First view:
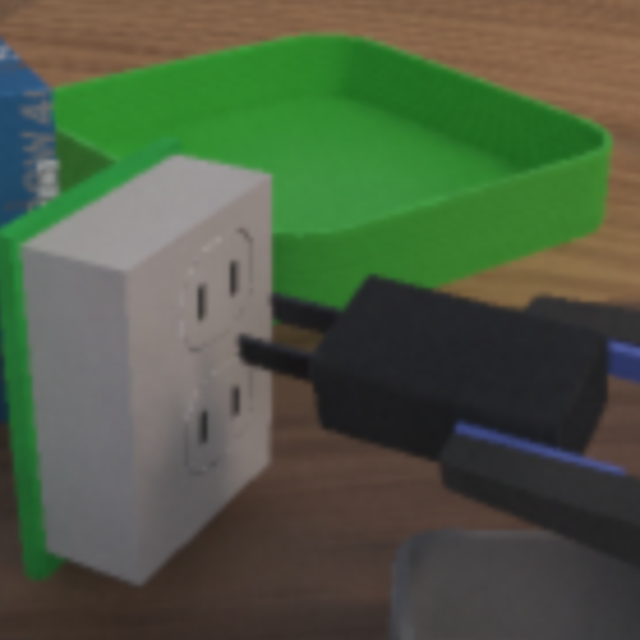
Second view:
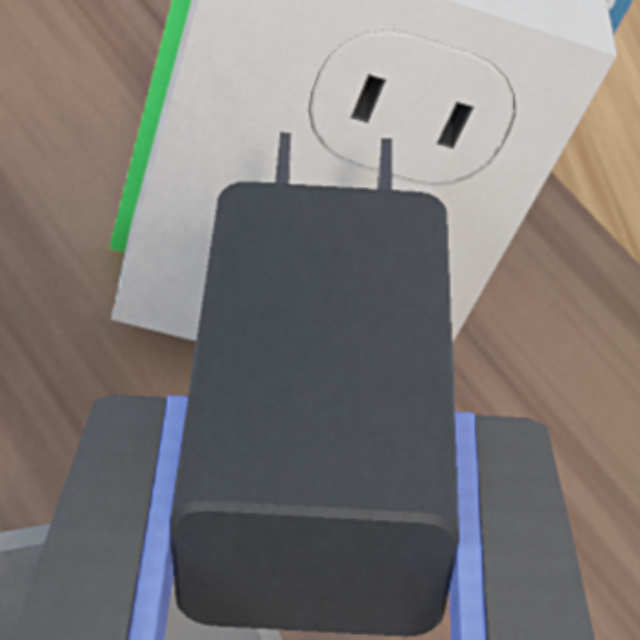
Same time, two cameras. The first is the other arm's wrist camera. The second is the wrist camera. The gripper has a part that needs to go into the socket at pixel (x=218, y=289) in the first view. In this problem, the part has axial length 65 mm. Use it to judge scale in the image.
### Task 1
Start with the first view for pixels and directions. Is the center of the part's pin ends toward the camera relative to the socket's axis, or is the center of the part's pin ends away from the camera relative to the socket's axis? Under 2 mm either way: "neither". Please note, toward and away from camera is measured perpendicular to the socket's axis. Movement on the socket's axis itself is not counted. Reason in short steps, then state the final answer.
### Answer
The first view: leading end at (255, 326), socket at (218, 289)
The second view: leading end at (335, 153), socket at (411, 112)
Let g be the gap along the axis, d the offset away from the first view's camera, and s the offset downward in the first view
s ≈ 5.1 mm
In the first view it looks 8.6 mm out along the axis: 0.89 g + 0.46 d = 8.6
In the second view it looks -9.8 mm across the axis (right is positive): 0.62 d - 0.79 s = -9.8
Solving: g = 14.5 mm, d = -9.3 mm
Answer: Toward
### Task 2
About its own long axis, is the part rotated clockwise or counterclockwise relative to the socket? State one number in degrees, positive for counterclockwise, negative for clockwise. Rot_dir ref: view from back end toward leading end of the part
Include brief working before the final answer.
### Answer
Across its leading end, its midline runs from (237, 350) to (273, 303)
Matched to the socket, that would run from (236, 342) to (274, 312)
So it's rolled about 16° counterclockwise
Answer: +16
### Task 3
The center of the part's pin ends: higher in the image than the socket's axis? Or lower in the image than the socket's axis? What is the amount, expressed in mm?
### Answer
Lower, 5.1 mm
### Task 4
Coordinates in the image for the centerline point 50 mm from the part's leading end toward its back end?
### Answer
(504, 393)
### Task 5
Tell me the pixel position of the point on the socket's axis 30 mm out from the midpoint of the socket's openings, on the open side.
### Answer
(354, 324)
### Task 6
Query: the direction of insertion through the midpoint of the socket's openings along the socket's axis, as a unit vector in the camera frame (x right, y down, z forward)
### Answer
[-0.85, -0.26, 0.45]
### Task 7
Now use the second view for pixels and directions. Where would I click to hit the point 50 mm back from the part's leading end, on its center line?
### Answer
(318, 453)
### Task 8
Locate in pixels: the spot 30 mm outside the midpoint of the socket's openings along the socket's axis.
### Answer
(413, 257)
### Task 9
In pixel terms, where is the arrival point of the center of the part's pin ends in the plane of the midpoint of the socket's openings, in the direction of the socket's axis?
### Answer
(338, 88)
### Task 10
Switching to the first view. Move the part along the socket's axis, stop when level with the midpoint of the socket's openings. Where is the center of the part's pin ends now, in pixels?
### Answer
(190, 309)
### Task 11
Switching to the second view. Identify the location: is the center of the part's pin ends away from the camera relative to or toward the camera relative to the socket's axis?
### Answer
Toward
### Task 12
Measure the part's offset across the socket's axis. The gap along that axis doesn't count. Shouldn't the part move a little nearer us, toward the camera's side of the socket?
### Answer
No
